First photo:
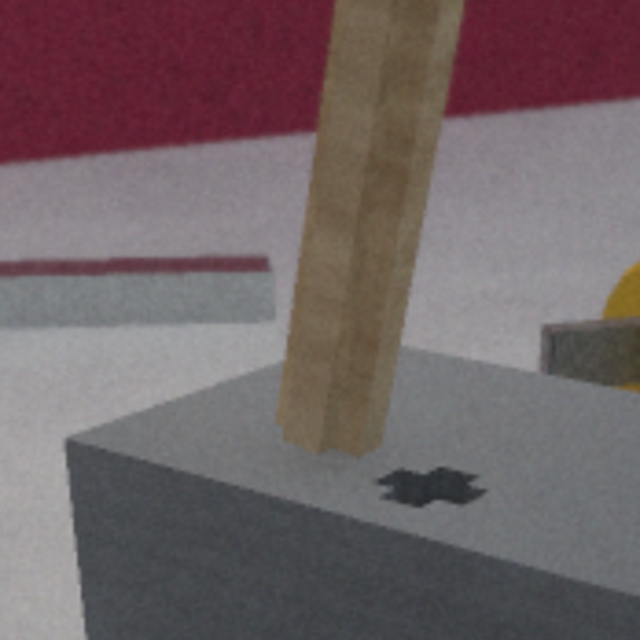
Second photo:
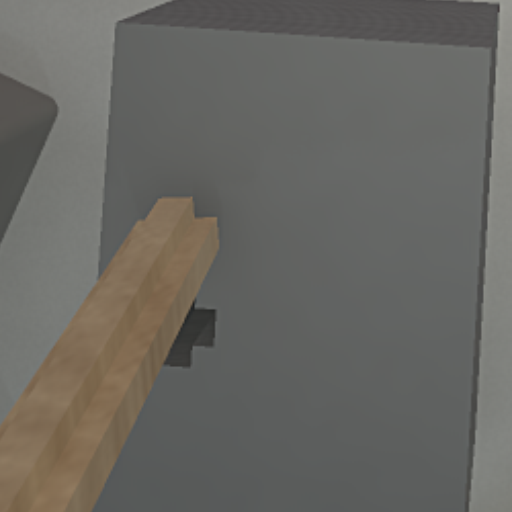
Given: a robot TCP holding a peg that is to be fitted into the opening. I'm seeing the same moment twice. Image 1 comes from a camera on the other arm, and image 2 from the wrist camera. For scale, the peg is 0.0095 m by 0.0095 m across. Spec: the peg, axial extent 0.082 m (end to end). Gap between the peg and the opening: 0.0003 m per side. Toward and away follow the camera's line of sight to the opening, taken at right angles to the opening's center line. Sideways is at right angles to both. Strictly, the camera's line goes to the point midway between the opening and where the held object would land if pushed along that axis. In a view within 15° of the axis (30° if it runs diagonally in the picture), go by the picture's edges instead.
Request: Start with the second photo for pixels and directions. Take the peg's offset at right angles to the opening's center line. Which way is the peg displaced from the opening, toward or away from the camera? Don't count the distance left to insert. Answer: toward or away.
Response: toward
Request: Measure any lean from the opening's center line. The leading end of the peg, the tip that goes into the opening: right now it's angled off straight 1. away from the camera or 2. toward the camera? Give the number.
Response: 2
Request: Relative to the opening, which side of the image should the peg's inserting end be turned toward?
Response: Right
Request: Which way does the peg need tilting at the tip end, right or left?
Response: Right
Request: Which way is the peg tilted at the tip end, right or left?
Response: Left
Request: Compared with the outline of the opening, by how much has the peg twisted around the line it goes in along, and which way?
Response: Anticlockwise, 4.9°.
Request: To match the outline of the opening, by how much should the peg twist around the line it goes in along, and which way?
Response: Clockwise, 4.9°.
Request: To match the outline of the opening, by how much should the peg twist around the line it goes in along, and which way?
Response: Clockwise, 4.9°.
